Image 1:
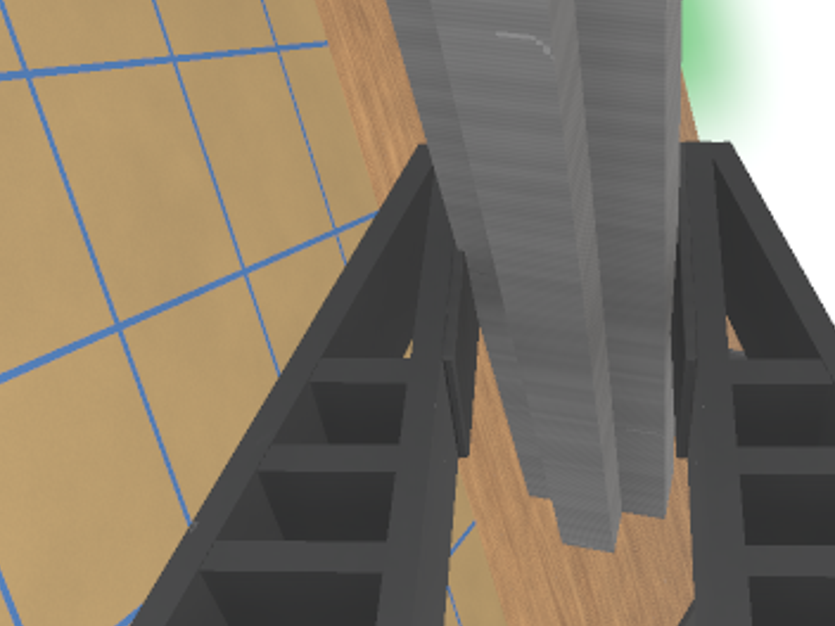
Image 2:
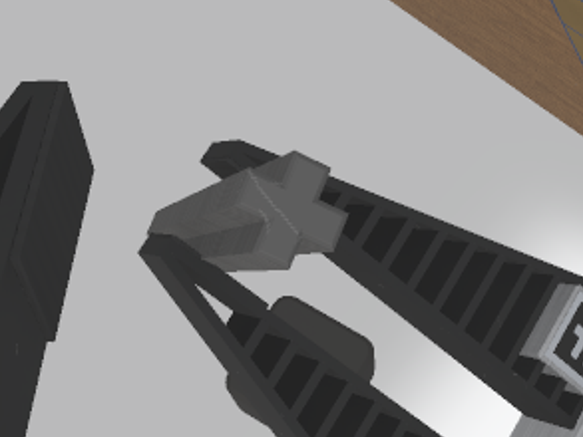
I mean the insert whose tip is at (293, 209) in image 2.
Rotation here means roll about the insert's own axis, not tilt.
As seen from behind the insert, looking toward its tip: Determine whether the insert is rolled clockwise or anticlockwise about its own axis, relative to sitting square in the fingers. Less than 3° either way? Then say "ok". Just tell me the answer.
Clockwise
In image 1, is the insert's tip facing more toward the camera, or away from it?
Away
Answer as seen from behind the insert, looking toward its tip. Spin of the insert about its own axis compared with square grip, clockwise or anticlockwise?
Clockwise
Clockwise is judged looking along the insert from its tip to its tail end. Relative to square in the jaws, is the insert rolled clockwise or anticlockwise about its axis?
Anticlockwise
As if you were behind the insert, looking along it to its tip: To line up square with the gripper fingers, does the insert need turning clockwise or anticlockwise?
Anticlockwise
